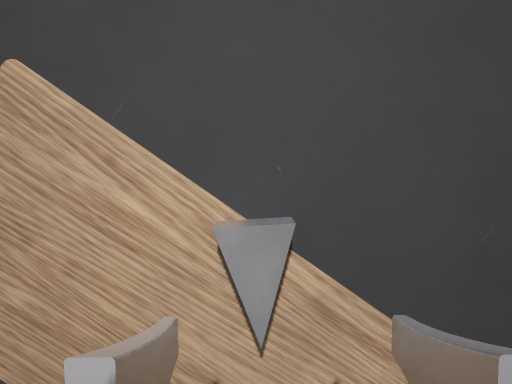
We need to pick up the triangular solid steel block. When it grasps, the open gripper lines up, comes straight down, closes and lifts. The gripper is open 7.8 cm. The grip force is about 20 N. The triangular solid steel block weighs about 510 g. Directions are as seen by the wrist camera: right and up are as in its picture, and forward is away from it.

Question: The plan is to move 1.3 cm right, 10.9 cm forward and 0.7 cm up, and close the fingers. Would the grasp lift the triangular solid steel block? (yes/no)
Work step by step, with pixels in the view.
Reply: Open fingertips: [234, 258] and [347, 257]
Their height above the table: 1.4 cm
Way in: a finger hits the triangular solid steel block at [230, 273].
Answer: no
